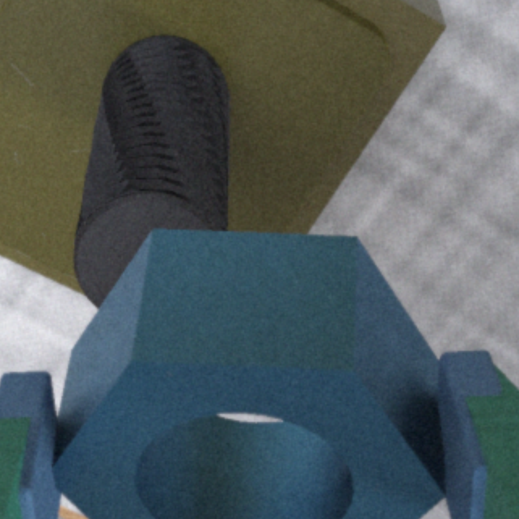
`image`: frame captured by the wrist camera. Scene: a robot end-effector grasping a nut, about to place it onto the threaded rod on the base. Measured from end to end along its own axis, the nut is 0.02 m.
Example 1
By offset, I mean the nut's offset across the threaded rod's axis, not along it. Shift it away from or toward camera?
Away
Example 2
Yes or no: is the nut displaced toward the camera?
Yes
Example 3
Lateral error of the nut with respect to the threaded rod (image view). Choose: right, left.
Right
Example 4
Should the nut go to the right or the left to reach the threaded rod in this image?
The left
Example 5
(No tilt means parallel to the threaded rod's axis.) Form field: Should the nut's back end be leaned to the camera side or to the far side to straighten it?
The back end should be leaned 12° to the camera side.
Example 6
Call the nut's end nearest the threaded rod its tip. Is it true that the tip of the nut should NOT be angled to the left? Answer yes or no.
no
